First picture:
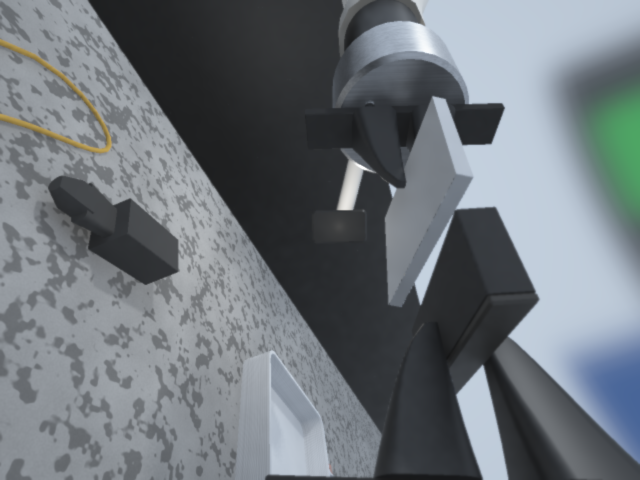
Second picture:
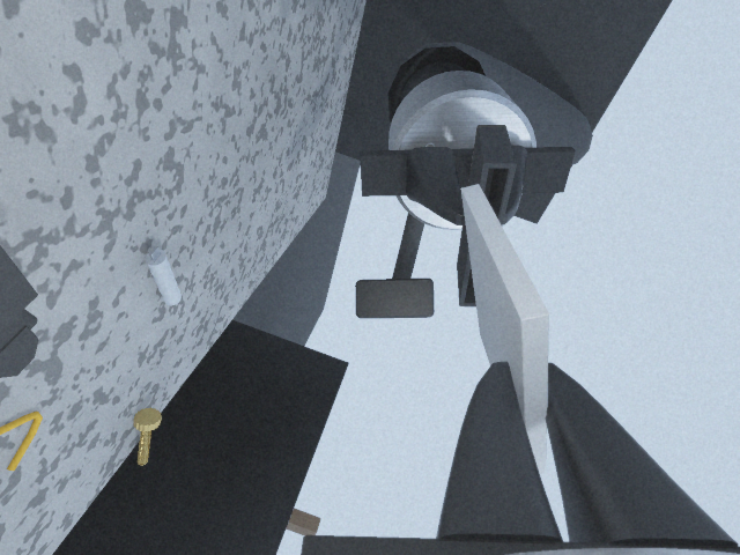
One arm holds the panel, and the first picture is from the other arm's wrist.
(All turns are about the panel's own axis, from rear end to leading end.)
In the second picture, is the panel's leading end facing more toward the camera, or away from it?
away
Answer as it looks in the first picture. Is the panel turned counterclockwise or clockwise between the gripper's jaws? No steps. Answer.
clockwise
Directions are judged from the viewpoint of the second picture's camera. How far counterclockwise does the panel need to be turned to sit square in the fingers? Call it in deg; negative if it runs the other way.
-12
